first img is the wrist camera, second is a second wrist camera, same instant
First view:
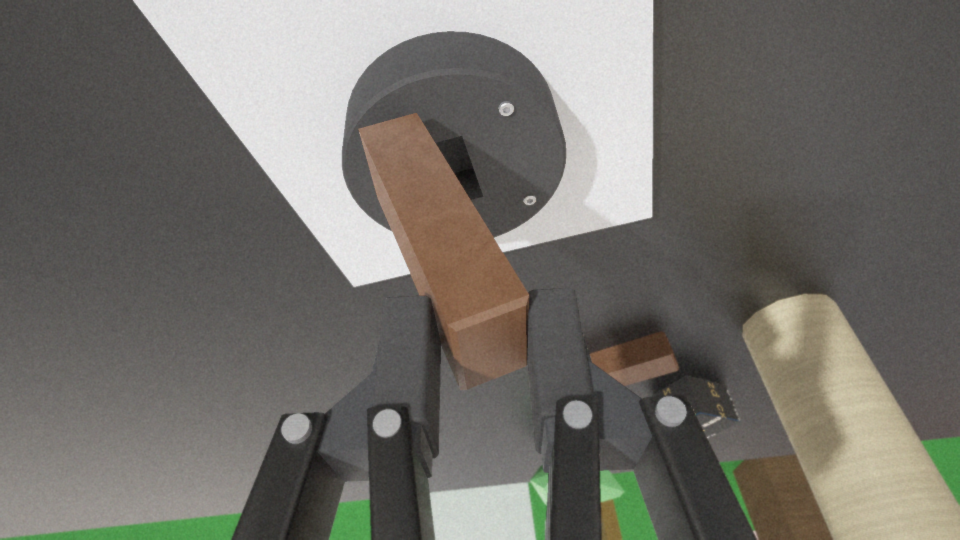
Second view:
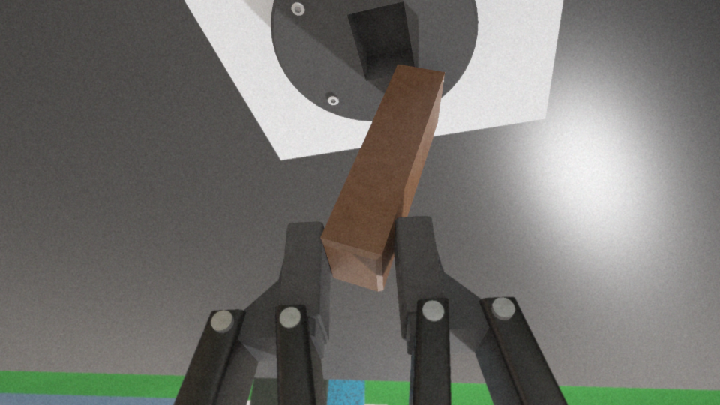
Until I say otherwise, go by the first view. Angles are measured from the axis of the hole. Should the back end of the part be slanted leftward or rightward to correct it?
It should be slanted leftward.
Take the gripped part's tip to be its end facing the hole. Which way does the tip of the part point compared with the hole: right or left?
Left
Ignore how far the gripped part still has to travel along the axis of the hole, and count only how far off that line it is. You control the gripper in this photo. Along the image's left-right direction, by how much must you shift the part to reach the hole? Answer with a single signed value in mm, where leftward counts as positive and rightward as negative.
-14.8 mm
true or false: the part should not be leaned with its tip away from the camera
true
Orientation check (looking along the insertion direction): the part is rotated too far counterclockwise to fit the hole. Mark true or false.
False
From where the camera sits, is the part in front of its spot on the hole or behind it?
in front
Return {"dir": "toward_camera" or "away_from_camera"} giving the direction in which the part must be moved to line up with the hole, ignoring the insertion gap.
{"dir": "away_from_camera"}
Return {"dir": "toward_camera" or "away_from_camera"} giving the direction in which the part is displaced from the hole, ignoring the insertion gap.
{"dir": "toward_camera"}
